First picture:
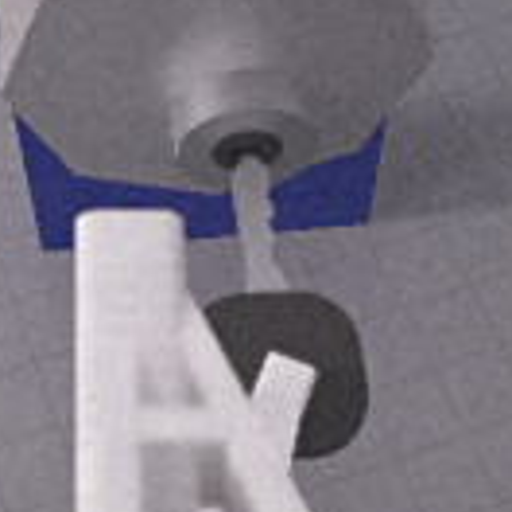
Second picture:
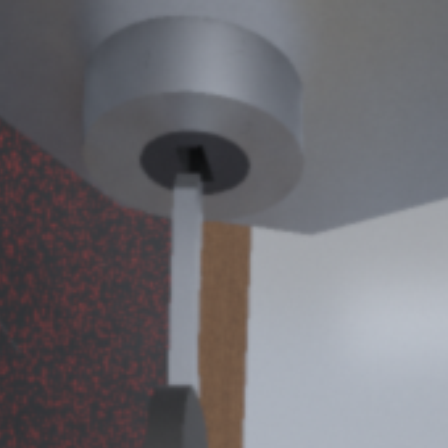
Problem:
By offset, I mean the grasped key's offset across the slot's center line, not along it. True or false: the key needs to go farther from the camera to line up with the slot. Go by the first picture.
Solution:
False

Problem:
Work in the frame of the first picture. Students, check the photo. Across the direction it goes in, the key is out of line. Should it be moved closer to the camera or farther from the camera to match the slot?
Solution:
Closer
